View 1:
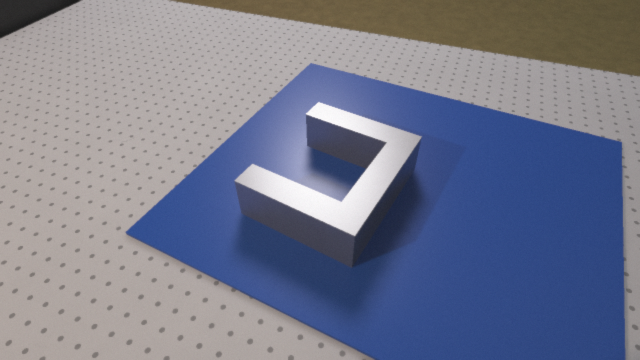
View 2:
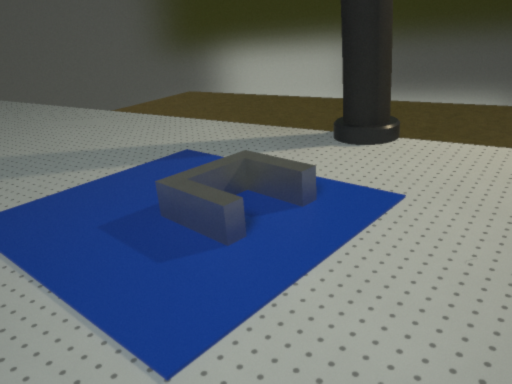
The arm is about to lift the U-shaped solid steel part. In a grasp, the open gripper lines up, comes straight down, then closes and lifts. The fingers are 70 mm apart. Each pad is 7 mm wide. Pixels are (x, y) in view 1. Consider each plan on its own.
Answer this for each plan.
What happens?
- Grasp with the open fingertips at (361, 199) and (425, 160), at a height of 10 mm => A finger hits the U-shaped solid steel part on the way in.
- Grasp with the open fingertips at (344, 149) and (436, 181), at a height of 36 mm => The fingers miss it, and close on air.
